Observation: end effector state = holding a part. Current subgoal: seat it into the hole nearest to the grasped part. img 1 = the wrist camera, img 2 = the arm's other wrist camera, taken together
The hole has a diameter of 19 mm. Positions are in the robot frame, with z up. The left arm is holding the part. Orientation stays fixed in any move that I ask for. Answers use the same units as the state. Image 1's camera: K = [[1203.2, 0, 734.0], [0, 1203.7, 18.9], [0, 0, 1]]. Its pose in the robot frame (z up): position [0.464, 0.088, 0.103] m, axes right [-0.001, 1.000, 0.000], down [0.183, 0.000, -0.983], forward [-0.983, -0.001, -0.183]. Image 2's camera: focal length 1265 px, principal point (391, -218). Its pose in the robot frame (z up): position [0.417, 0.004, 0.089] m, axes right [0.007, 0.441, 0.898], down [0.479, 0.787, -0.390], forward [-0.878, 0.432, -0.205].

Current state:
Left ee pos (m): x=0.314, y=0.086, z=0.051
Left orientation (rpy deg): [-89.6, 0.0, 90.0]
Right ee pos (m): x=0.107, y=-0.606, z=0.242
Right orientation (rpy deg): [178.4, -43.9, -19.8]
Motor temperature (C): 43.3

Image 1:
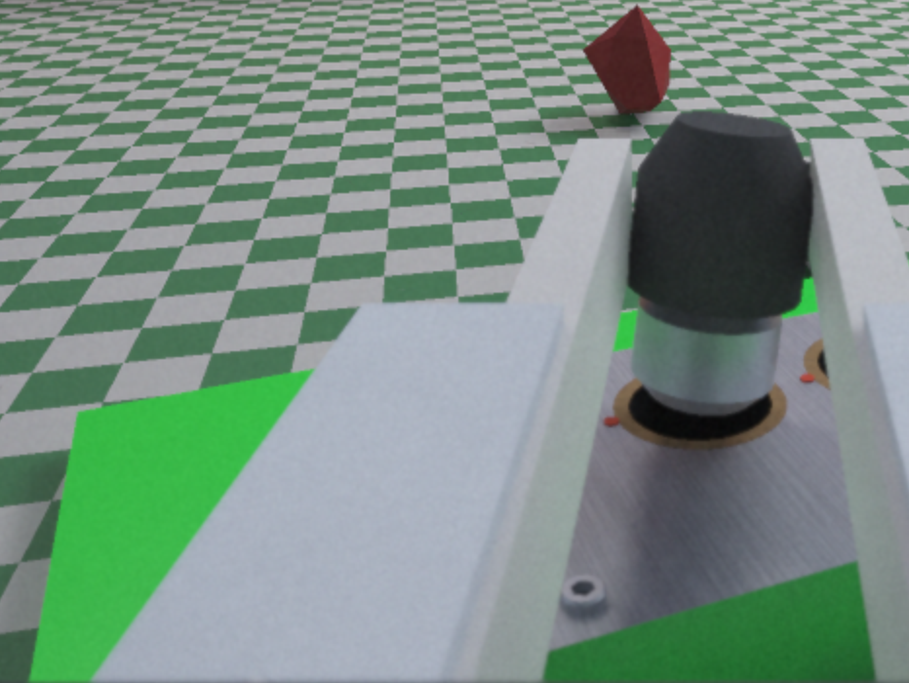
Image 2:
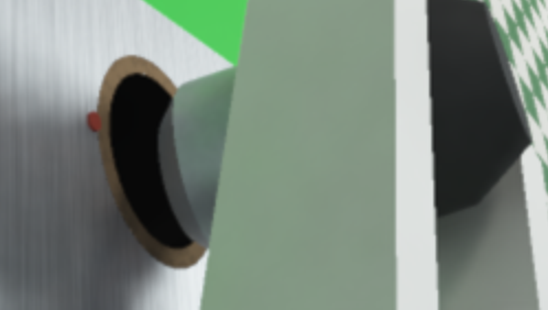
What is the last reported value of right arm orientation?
[178.4, -43.9, -19.8]
